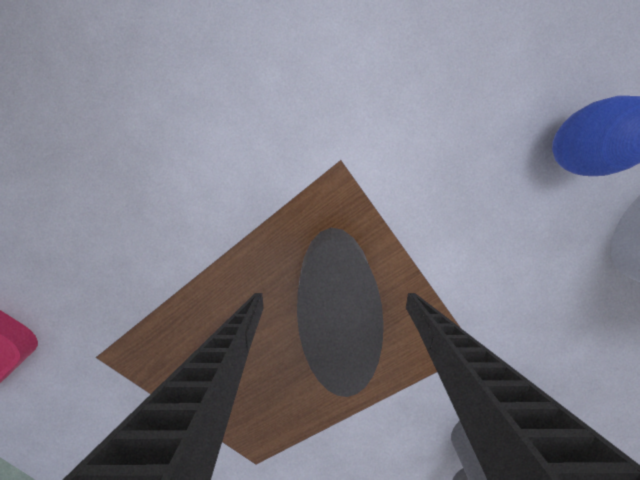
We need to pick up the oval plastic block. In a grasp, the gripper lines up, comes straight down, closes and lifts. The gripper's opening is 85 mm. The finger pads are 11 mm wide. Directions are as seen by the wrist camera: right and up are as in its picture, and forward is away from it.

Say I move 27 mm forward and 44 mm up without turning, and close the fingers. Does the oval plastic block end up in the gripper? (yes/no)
no

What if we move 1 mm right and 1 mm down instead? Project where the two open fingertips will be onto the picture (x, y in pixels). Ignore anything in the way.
(265, 301) and (408, 301)
